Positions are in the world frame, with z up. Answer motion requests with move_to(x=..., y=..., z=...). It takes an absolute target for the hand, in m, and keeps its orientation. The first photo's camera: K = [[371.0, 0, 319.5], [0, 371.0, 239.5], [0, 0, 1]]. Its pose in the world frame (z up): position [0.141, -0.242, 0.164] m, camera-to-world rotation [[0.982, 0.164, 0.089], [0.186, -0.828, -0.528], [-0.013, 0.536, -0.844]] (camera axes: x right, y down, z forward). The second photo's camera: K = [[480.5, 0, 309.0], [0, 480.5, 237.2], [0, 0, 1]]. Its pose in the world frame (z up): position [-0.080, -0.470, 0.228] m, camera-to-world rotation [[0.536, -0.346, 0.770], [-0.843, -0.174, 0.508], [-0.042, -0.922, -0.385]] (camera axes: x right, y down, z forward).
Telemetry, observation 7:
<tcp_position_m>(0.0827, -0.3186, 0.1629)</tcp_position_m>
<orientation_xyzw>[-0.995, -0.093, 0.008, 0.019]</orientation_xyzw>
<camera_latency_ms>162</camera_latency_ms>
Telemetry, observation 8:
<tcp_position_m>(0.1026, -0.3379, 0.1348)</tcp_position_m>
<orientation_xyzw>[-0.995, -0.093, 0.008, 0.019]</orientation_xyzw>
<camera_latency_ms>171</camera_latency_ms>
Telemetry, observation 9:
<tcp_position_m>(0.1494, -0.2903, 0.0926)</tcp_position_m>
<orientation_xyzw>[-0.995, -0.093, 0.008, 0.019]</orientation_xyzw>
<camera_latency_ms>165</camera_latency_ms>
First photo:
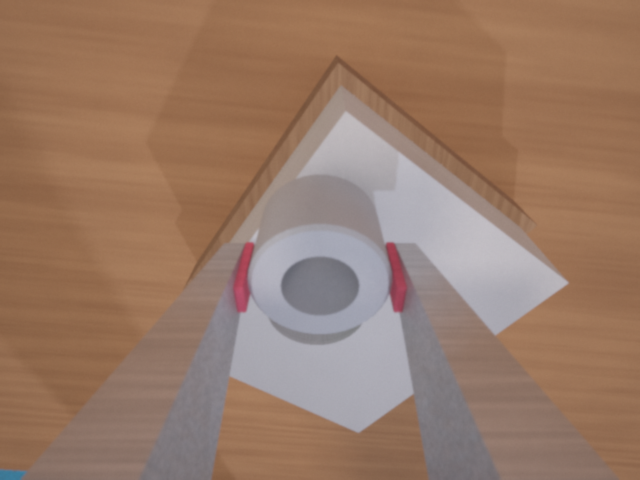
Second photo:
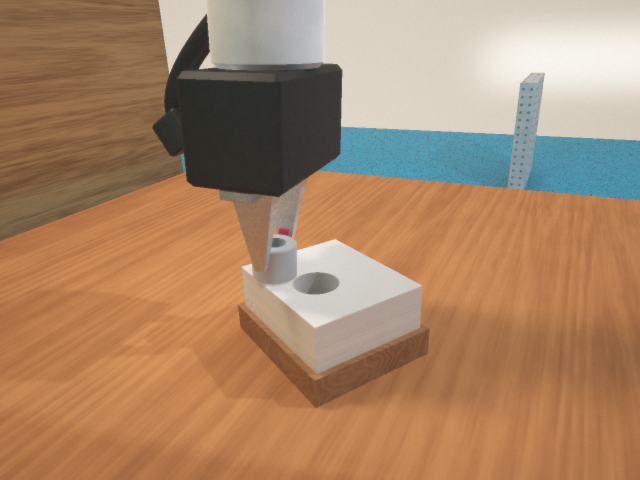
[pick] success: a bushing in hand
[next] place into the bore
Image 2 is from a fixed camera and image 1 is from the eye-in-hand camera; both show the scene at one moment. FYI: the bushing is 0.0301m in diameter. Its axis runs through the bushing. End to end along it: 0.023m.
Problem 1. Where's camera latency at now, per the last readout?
165 ms
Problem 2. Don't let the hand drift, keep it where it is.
move_to(x=0.1494, y=-0.2903, z=0.0926)
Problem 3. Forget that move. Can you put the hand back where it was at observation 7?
move_to(x=0.0827, y=-0.3186, z=0.1629)
